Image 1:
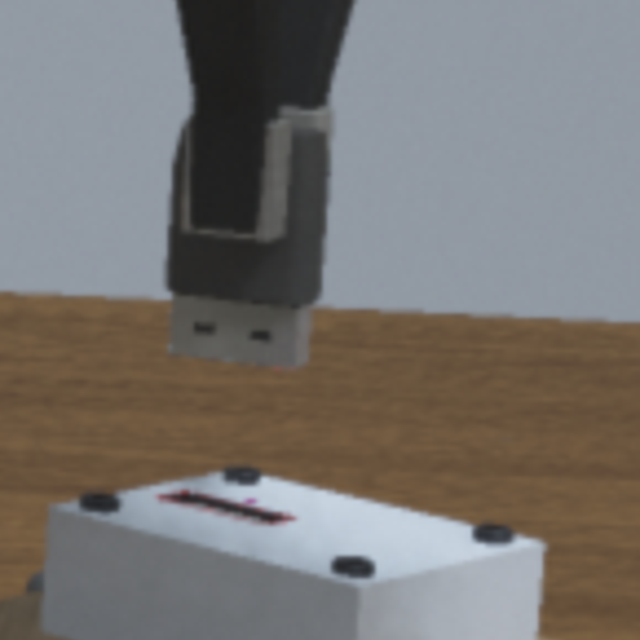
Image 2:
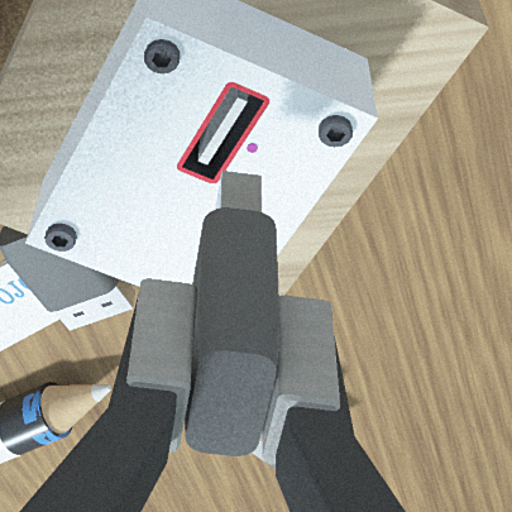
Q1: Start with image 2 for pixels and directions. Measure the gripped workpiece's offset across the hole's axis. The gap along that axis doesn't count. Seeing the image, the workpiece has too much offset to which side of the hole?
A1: The right

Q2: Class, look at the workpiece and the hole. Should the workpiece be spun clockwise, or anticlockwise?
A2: clockwise

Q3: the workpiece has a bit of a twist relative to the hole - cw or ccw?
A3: ccw

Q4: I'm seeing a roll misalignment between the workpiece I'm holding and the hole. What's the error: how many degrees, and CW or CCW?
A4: 19° CCW
